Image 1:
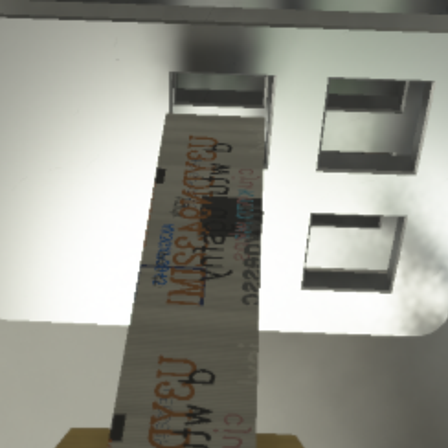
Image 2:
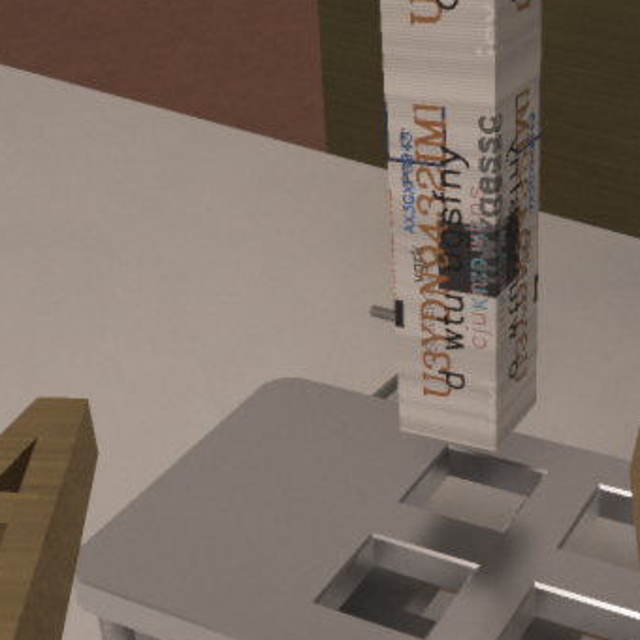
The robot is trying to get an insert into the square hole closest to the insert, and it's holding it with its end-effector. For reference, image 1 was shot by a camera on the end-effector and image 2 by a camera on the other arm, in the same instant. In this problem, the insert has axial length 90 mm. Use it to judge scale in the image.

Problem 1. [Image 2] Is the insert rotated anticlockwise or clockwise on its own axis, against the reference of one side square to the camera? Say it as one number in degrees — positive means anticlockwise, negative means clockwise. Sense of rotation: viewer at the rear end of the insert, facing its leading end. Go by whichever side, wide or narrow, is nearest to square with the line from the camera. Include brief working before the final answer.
Across its leading end, its midline runs from (422,406) to (516,426)
Square to the camera, that would run from (417,417) to (520,415)
So it's rolled about 25° clockwise
=> -25

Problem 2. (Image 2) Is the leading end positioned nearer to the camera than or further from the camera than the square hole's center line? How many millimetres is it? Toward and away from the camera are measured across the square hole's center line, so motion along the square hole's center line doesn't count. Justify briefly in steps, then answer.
Image 2: leading end at (469,416), square hole at (473,486)
Image 1: leading end at (213,160), square hole at (220,122)
Let g be the gap along the axis, d the offset away from image 2's camera, and s the offset to the right in image 2
s ≈ -0.8 mm
In image 2 it looks 10.5 mm out along the axis: 0.81 g + 0.58 d = 10.5
In image 1 it looks 5.8 mm out along the axis: 0.48 g - 0.81 d - 0.34 s = 5.8
Solving: g = 12.5 mm, d = 0.6 mm
=> Further, 0.6 mm

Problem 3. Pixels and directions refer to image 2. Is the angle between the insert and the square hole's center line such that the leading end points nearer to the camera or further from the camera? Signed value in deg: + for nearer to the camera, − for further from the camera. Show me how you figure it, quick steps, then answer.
If it were straight, the insert would be seen about 57° from end-on
It's seen about 60° from end-on
Its rear end leans 60 - 57 = 3° further from the camera, so its leading end points nearer to the camera
=> 3

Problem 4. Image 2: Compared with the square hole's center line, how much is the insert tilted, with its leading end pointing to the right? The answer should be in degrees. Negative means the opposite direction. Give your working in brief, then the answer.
Leading end at (469,416)
50 mm back along its center line: (463,88)
If it were straight, that would be at (469,94)
The difference has a component of 6.3 px to the left
At about 7.62 px/mm, that's 6.3 / 7.62 = 0.8 mm
Its rear end leans asin(0.8 / 50) = 1° that way, so its leading end points to the right
=> 1

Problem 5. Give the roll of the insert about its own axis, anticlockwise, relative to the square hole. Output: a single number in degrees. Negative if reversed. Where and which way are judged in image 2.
1
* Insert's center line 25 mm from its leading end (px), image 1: (205,246)
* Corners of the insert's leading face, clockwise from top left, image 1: (165,113), (265,117), (258,204), (165,200)
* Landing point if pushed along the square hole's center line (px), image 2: (468,483)
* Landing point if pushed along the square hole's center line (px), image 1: (214,120)

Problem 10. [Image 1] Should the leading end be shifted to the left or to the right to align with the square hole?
Right

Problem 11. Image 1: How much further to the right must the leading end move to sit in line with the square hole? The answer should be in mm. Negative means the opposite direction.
0.9
